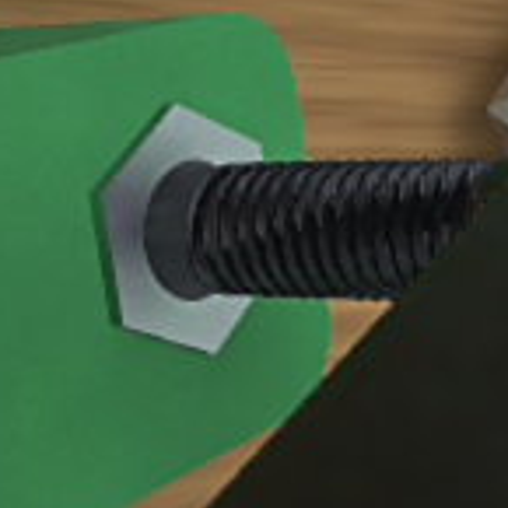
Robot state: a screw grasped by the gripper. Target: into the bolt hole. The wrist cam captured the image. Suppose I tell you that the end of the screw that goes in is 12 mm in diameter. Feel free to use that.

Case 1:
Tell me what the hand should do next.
It's lined up and straight, so push it straight in.
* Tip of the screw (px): (227, 228)
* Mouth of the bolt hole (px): (195, 230)
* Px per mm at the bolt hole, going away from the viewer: 8.1
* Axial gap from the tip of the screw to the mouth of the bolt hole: 3.5 mm
